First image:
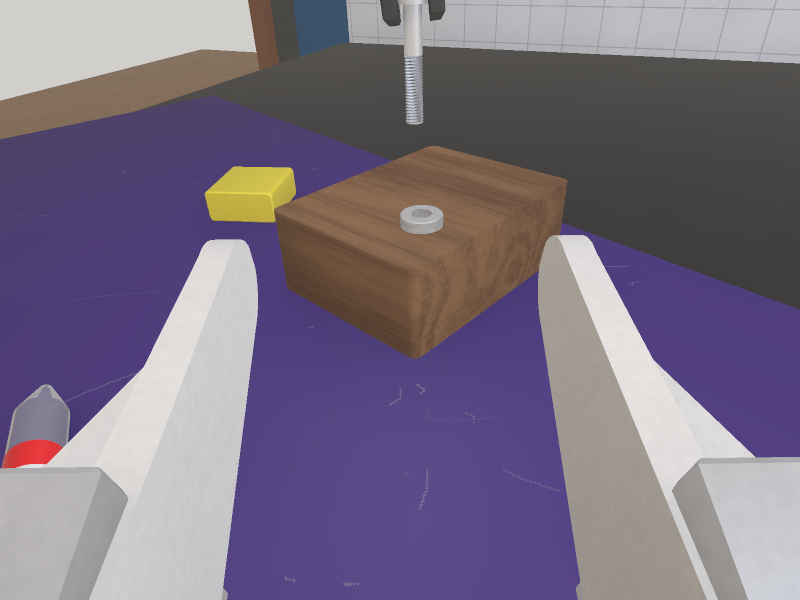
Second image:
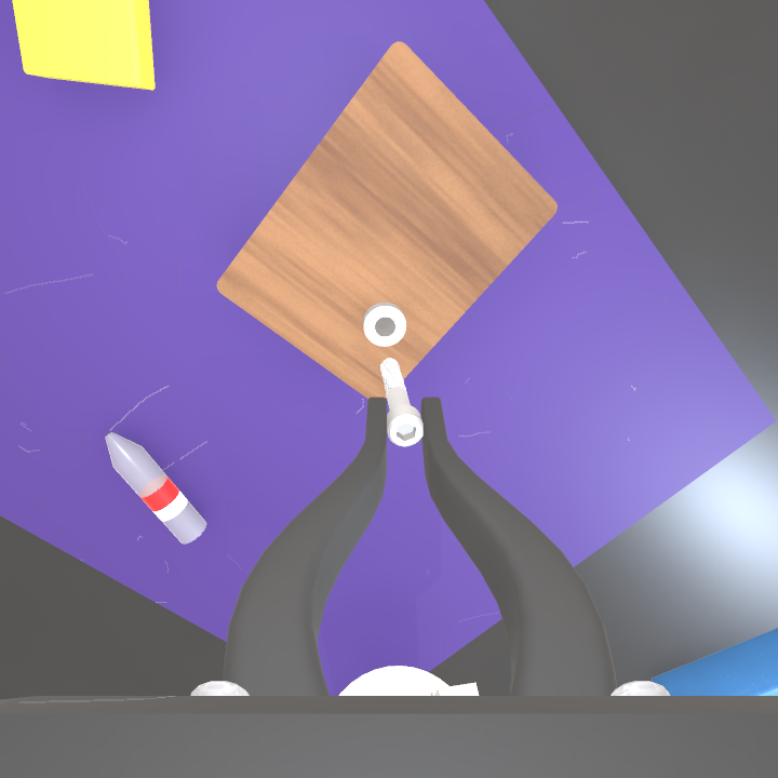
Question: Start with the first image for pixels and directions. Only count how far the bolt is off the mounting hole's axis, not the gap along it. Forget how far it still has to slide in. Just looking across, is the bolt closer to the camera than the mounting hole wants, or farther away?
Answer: closer

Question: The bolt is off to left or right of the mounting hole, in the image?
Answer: Left
